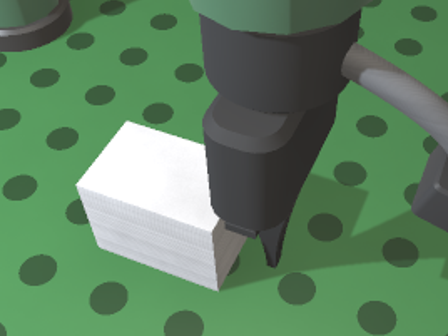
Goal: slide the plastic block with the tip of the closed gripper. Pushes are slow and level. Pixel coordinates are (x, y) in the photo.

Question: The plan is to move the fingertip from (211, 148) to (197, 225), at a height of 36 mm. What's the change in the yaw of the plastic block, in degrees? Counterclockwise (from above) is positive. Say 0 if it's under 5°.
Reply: -40
